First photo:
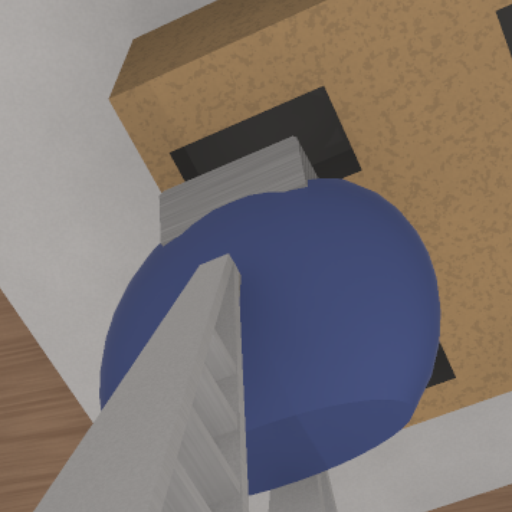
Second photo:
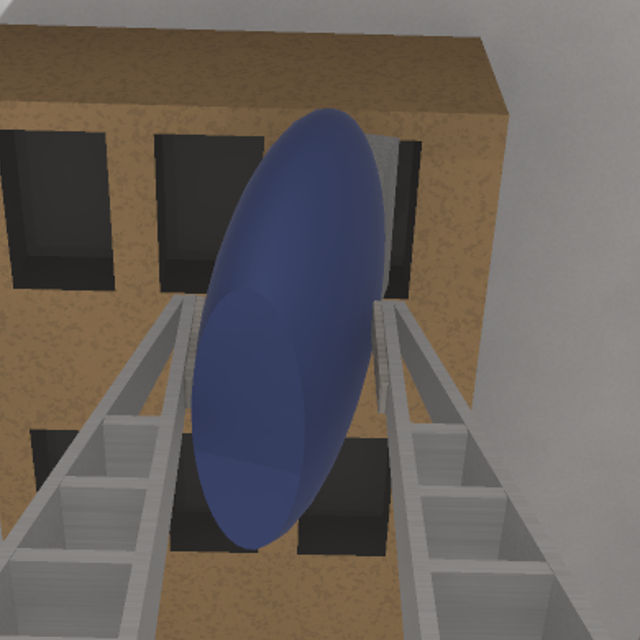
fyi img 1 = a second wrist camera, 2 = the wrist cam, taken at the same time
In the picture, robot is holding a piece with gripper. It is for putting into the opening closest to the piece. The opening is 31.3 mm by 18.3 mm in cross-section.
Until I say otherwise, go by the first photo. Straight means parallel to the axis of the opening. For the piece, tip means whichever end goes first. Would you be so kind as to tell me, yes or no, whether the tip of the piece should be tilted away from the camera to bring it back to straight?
Yes

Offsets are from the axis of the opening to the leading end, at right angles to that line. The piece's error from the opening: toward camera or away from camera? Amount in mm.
Away from camera, 4 mm.

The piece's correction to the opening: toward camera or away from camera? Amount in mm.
Toward camera, 4 mm.

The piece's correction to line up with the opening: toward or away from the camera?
Toward

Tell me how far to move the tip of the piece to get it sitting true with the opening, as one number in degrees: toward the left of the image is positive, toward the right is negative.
-6.6°

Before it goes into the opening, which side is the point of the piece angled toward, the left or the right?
It's angled toward the left.

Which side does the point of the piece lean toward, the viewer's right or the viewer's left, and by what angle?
The viewer's left, 6.6°

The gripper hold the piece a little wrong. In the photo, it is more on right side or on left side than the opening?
Left side
